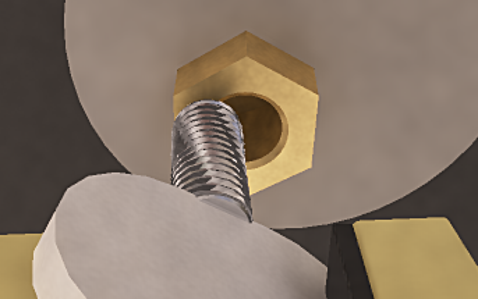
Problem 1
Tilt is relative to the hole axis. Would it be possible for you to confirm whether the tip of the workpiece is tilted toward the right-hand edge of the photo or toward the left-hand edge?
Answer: It is tilted toward the left-hand edge.
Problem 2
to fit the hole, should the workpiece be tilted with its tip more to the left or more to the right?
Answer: right
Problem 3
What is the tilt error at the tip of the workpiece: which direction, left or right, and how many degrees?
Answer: Left, 3°
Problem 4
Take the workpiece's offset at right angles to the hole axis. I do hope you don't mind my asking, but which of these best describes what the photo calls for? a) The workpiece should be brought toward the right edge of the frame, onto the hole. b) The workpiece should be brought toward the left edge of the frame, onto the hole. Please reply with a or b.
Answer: a
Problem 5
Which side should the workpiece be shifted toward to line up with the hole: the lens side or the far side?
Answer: the far side
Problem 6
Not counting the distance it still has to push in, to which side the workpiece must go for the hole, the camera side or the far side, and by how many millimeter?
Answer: To the far side, 0.6 mm.
